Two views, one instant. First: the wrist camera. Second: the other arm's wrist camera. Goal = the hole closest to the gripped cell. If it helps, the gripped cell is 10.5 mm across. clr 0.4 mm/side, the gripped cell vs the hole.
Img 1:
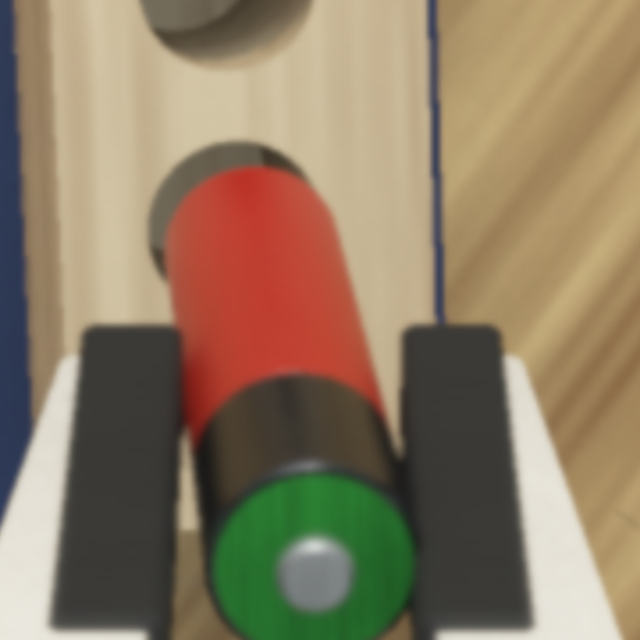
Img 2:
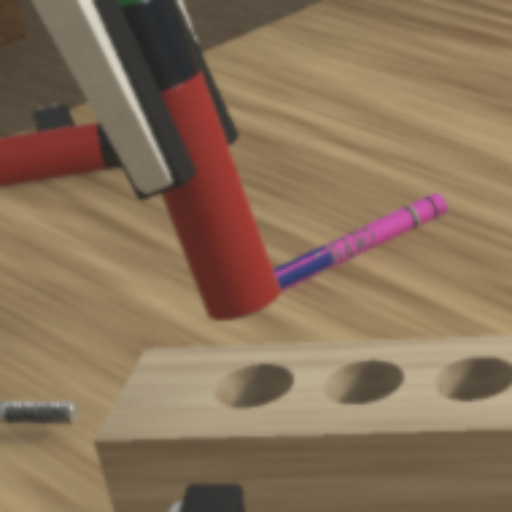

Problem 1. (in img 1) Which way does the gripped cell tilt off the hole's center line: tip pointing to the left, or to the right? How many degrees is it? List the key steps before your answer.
Tip at (252, 248)
30 mm back along its center line: (291, 449)
If it were straight, that would be at (346, 350)
The difference has a component of 53.1 px to the left
At about 19.24 px/mm, that's 53.1 / 19.24 = 2.8 mm
Its tail end leans asin(2.8 / 30) = 5° that way, so its tip points to the right
Answer: right, 5 degrees
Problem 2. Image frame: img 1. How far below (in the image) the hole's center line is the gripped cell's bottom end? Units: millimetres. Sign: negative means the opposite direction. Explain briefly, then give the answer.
Tip at (252, 248), hole at (235, 229)
Gap along the axis ≈ 12.5 mm
Pushed straight in, it lands at (220, 214)
Its miss has a component of 15.4 px toward the top of the picture
Scale that way ≈ 15.58 px/mm
Offset = 15.4 / 15.58 = 1.0 mm
Answer: -1.0
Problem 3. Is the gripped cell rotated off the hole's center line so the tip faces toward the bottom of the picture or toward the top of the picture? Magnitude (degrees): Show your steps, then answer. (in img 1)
Tip at (252, 248)
30 mm back along its center line: (291, 449)
If it were straight, that would be at (346, 350)
The difference has a component of 99.7 px toward the bottom of the picture
At about 19.13 px/mm, that's 99.7 / 19.13 = 5.2 mm
Its tail end leans asin(5.2 / 30) = 10° that way, so its tip points toward the top of the picture
Answer: up, 10 degrees
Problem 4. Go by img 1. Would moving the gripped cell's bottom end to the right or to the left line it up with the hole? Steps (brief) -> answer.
Tip at (252, 248), hole at (235, 229)
Gap along the axis ≈ 12.5 mm
Pushed straight in, it lands at (220, 214)
Its miss has a component of 15.1 px to the left
Scale that way ≈ 15.62 px/mm
Offset = 15.1 / 15.62 = 1.0 mm
Answer: right
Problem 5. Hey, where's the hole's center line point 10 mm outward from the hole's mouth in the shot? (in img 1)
(261, 256)
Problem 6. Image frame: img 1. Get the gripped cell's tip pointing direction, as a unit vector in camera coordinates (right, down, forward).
[-0.08, -0.31, 0.95]
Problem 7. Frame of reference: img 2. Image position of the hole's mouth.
(253, 385)
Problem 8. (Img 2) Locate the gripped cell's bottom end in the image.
(245, 304)
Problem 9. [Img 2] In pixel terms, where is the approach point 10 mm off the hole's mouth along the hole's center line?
(239, 324)
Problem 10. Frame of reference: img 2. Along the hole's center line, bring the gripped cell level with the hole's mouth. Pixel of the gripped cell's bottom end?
(262, 381)
